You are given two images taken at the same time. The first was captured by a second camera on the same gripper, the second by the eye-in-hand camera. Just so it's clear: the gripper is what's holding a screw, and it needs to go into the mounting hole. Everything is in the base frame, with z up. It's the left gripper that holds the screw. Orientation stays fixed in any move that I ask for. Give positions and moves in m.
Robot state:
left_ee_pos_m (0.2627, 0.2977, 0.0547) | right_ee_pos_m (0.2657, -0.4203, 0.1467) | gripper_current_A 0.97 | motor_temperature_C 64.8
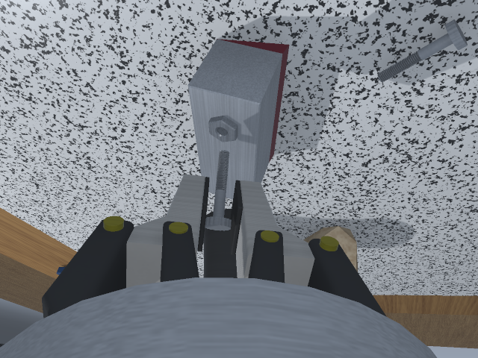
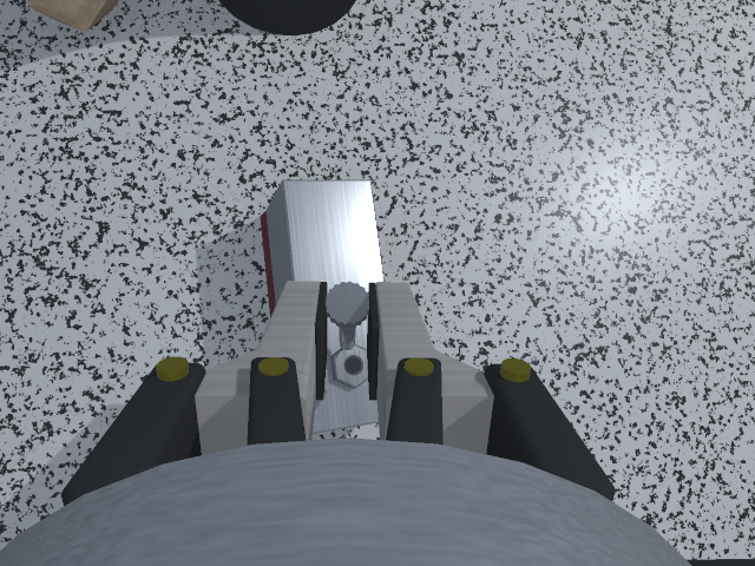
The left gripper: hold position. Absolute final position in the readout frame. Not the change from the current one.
(0.2627, 0.2977, 0.0547)
